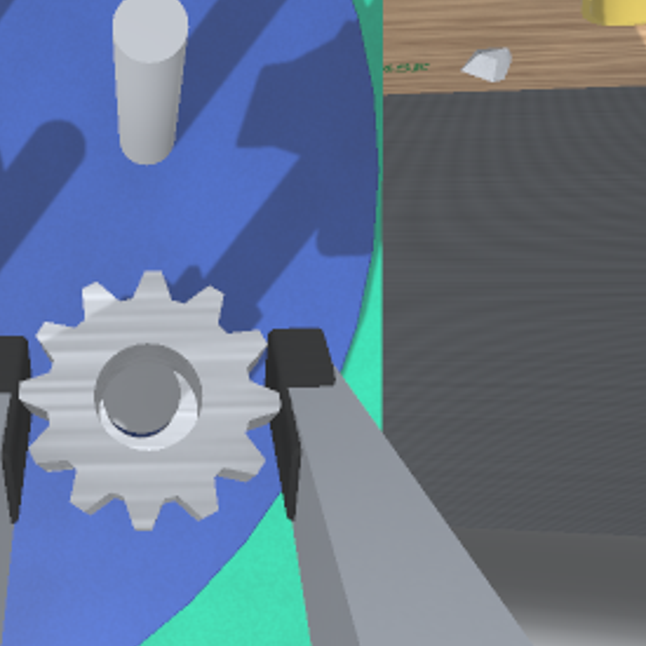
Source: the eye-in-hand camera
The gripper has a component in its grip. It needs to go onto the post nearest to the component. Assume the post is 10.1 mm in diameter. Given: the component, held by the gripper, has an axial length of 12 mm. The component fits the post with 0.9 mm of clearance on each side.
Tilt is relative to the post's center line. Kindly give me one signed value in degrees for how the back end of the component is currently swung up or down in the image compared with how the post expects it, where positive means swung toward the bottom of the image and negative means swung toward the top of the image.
-7°
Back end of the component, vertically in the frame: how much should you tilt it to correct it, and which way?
7°, down
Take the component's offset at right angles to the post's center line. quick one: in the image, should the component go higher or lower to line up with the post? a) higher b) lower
a
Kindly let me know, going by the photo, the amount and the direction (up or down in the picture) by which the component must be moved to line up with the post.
Up, 2 mm
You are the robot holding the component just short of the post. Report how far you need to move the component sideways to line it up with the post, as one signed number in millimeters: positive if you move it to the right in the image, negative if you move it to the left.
-1 mm
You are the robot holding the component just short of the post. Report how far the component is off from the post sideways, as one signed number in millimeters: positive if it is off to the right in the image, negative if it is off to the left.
+1 mm
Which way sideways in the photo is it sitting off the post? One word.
right
